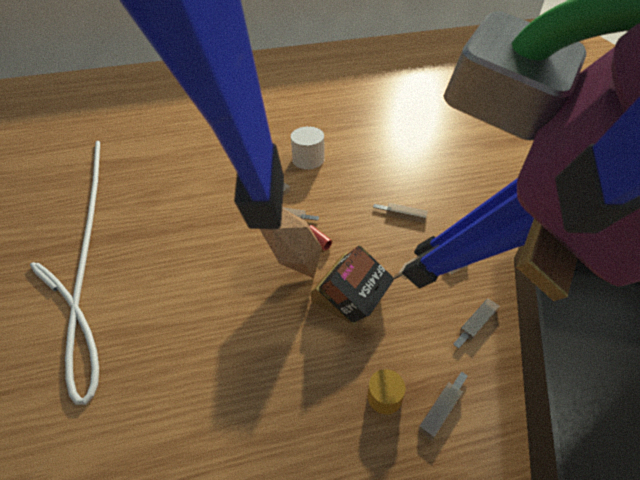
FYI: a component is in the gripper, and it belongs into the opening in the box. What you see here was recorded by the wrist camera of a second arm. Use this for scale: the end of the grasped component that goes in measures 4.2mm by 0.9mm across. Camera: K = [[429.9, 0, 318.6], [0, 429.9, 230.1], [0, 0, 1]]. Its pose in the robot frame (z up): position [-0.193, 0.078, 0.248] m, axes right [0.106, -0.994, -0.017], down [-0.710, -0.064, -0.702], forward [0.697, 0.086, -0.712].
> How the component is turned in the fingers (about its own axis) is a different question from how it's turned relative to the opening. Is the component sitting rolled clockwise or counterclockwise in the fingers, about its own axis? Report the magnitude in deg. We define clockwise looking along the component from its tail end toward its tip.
Can't tell exactly from this view: somewhere between 28.0 degrees clockwise and 17.0 degrees counterclockwise. I'd look again from closer, or from another side.

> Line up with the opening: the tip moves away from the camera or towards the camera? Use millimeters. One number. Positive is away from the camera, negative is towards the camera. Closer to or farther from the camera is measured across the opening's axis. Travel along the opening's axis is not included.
-0.5

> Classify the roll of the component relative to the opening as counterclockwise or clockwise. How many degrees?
Can't tell exactly from this view: somewhere between 28.0 degrees clockwise and 18.0 degrees counterclockwise. A closer look or another angle would help.

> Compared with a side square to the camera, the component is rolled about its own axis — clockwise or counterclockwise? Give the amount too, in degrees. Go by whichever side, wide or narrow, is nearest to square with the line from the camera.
Hard to tell from this view: somewhere between 19.0 degrees clockwise and 27.0 degrees counterclockwise. I'd look again from closer, or from another side.

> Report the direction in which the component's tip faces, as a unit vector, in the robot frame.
[0.25, 0.46, -0.85]

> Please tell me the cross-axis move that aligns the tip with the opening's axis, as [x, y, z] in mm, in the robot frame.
[-0.9, -0.1, -0.3]

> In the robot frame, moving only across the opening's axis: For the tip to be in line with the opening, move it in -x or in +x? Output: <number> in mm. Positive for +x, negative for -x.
-0.9
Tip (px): (393, 277)
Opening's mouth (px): (376, 288)
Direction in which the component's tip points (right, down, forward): [-0.42, 0.39, 0.82]
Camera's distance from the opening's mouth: 28.7 cm
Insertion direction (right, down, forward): [-0.42, 0.40, 0.82]
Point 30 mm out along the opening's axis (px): (403, 274)
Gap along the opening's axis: 19.6 mm
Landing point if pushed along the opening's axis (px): (376, 287)
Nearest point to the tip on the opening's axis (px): (393, 279)
